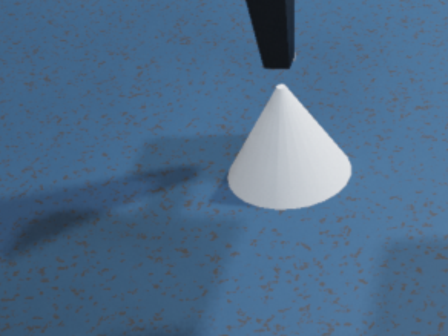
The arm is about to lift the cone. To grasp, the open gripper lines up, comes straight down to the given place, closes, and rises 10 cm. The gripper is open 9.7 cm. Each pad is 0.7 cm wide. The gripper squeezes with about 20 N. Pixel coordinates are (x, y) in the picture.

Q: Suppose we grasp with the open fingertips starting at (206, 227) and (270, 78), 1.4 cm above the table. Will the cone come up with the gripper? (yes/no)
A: no
